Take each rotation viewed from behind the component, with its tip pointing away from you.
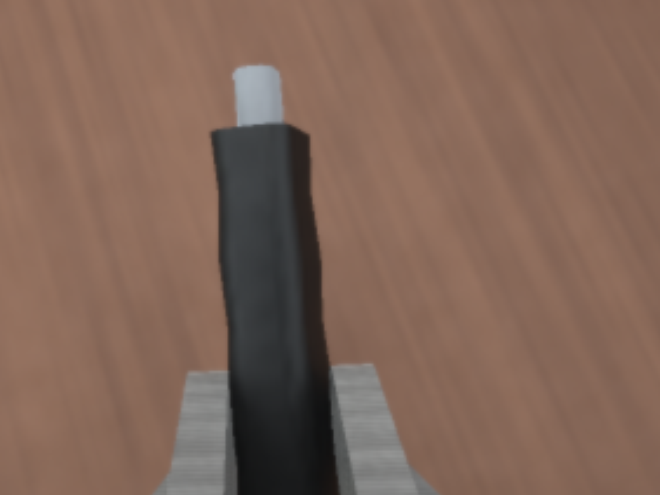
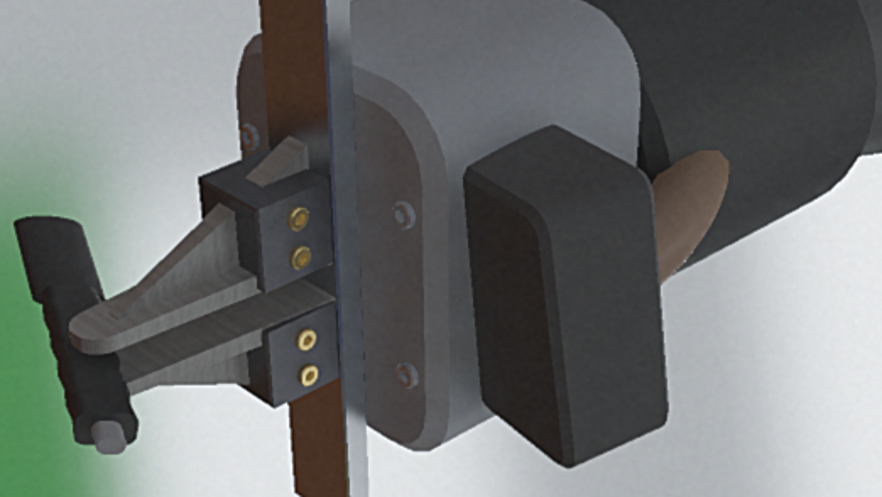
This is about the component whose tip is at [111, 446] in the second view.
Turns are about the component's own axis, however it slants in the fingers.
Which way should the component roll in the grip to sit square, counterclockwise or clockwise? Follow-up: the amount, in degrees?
Clockwise, 14°

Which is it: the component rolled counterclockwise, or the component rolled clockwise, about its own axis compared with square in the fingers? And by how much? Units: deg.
Counterclockwise, 14°
